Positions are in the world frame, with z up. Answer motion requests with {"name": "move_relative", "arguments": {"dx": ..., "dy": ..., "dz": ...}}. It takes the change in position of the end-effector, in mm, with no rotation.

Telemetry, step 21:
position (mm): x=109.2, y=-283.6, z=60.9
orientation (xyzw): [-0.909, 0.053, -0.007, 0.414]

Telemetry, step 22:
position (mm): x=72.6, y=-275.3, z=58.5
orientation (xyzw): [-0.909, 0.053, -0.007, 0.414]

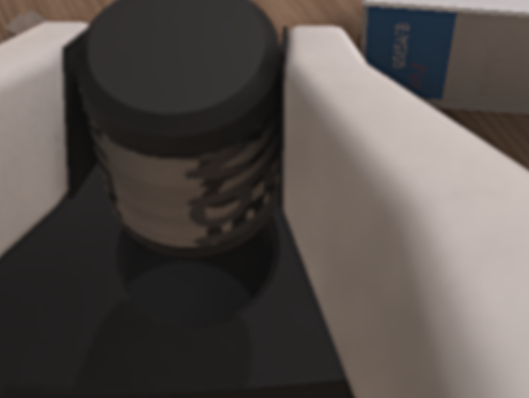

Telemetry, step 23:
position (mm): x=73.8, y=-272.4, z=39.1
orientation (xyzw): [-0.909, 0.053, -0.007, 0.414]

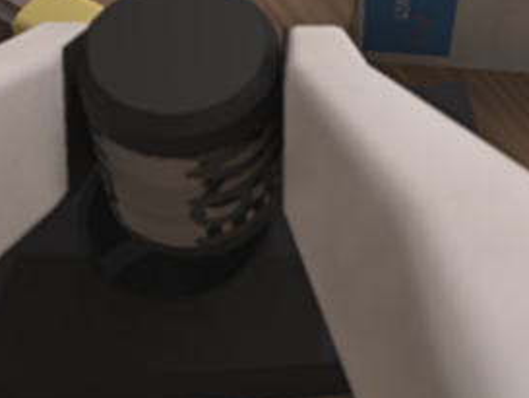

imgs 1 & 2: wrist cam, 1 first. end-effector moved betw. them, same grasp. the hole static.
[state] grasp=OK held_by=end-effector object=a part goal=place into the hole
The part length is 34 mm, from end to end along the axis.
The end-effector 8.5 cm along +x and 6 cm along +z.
{"name": "move_relative", "arguments": {"dx": 85.0, "dy": 0.0, "dz": 60.0}}

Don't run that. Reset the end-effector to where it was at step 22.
{"name": "move_relative", "arguments": {"dx": -1.2, "dy": -2.9, "dz": 19.4}}
